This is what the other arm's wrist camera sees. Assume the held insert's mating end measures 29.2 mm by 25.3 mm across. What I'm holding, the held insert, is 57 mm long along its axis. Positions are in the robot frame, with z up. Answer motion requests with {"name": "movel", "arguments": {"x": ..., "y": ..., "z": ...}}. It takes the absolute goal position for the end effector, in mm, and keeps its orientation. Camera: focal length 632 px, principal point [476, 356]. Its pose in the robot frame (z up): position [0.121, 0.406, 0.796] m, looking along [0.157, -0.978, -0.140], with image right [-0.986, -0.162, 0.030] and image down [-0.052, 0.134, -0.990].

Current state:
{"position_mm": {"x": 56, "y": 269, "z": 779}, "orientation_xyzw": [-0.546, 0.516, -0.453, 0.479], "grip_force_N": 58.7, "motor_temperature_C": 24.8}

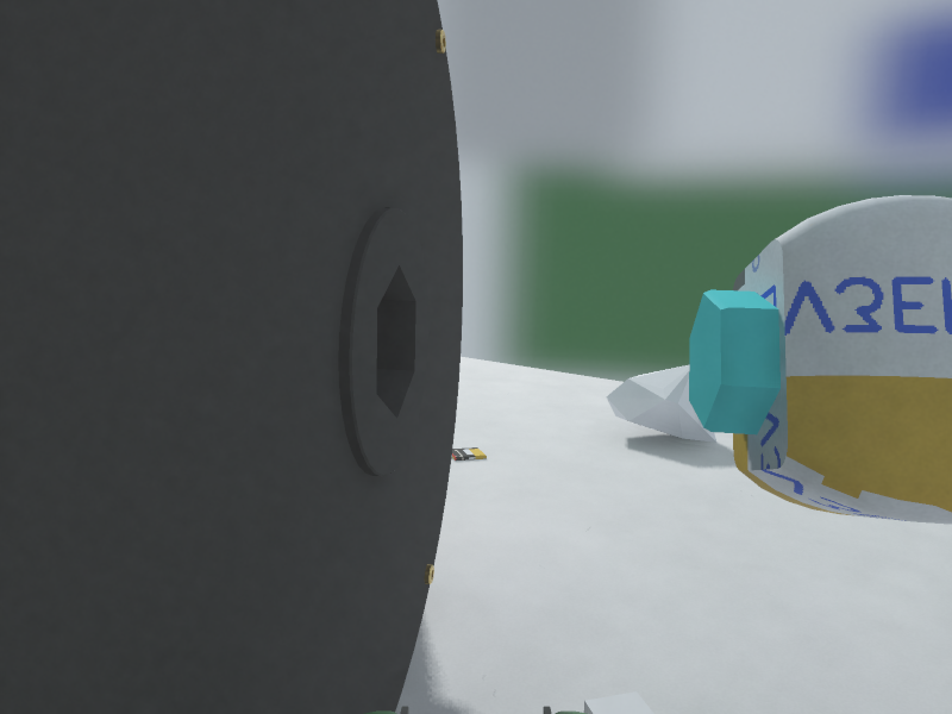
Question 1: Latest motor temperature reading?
24.8 C
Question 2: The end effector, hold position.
{"name": "movel", "arguments": {"x": 56, "y": 269, "z": 779}}
